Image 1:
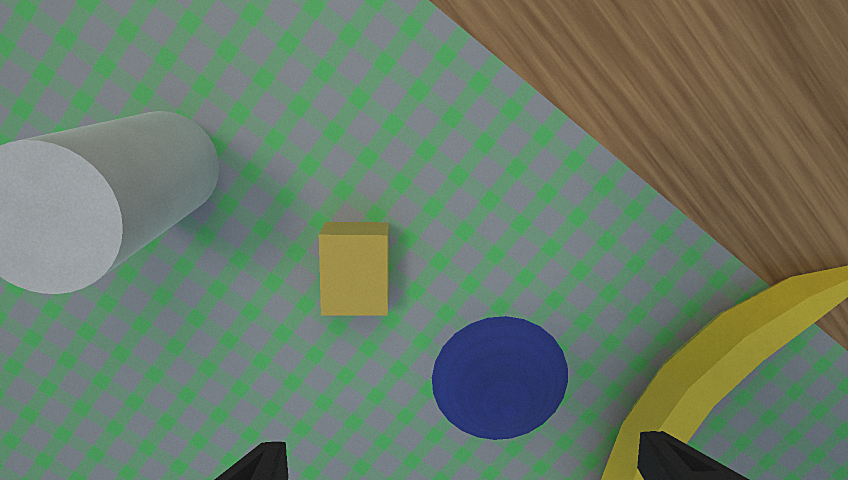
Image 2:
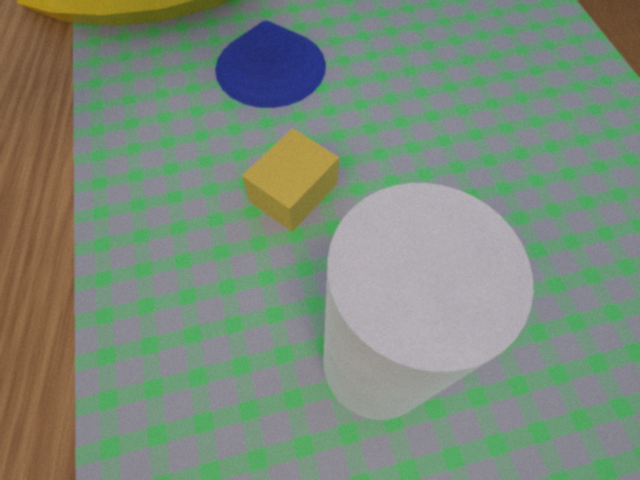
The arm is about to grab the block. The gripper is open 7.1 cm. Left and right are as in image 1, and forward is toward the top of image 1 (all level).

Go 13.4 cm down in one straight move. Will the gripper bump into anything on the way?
Yes.
